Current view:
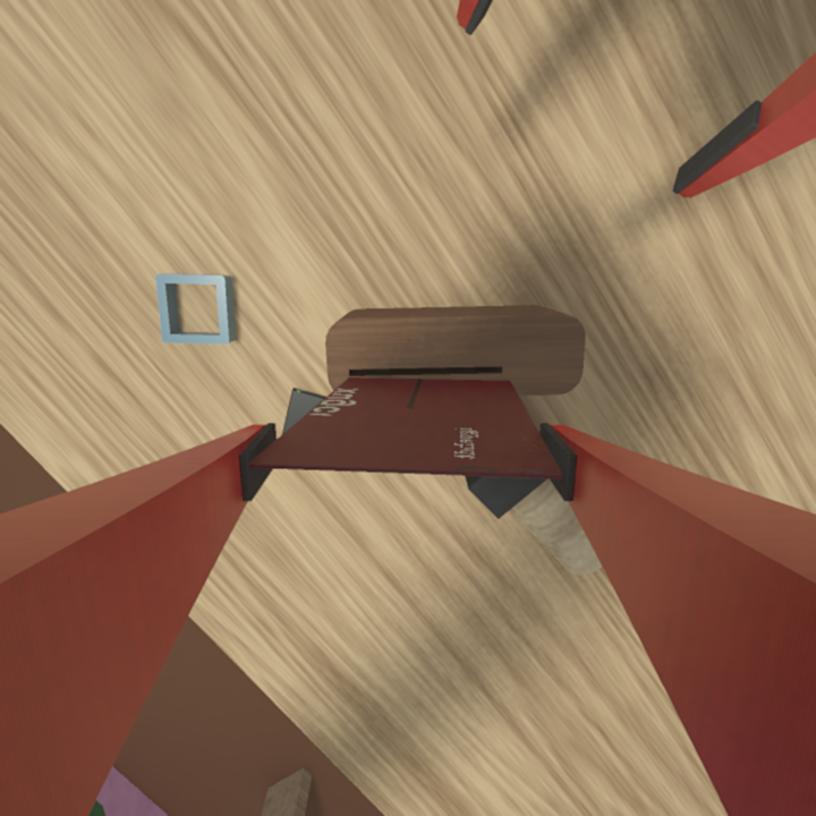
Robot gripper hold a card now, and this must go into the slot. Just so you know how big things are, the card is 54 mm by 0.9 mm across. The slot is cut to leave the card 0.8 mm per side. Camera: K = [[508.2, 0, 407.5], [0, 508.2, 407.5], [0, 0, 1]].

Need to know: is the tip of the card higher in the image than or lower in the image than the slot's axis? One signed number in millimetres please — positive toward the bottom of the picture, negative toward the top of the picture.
0.0

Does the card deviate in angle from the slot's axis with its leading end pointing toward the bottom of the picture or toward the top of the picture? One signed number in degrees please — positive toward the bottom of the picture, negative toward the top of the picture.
2

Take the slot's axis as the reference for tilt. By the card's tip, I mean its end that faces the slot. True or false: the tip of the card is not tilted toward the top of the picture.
True

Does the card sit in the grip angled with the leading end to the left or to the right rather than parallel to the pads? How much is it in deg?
right, 5°

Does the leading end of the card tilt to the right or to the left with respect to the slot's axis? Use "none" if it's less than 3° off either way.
right

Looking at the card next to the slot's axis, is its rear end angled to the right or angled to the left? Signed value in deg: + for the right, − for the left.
-5

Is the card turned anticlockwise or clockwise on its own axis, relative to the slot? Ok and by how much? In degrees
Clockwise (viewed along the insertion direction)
clockwise, 1°

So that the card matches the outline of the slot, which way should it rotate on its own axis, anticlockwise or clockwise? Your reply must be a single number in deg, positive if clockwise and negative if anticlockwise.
-1
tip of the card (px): (428, 380)
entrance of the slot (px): (425, 371)
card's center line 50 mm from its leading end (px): (417, 418)

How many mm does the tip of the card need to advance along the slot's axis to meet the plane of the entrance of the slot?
Hard to tell when looking along the axis: about 0 to 17 mm. A look from the side would settle it.
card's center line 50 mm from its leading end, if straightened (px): (436, 425)
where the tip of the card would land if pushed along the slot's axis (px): (426, 371)
